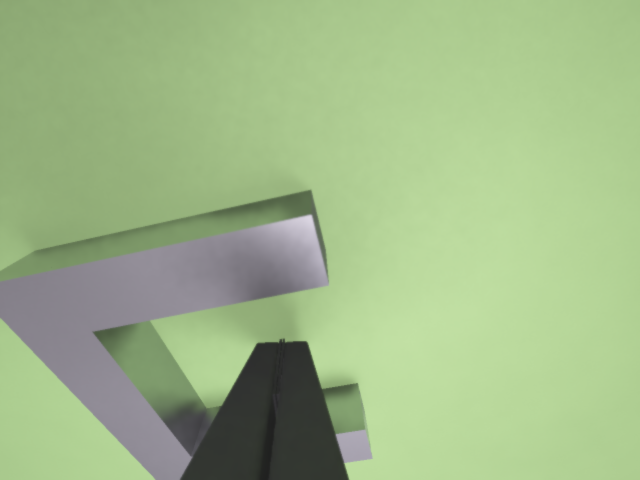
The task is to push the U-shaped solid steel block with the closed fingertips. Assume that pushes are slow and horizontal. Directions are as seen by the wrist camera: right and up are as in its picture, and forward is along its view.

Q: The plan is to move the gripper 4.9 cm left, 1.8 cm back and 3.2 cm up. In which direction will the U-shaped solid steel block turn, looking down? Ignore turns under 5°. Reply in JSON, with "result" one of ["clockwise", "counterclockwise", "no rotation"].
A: {"result": "counterclockwise"}

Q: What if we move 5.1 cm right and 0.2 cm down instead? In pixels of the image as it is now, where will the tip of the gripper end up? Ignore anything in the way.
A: (462, 362)

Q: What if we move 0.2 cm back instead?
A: (283, 357)

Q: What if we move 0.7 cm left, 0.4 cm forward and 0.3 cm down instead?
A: (261, 361)
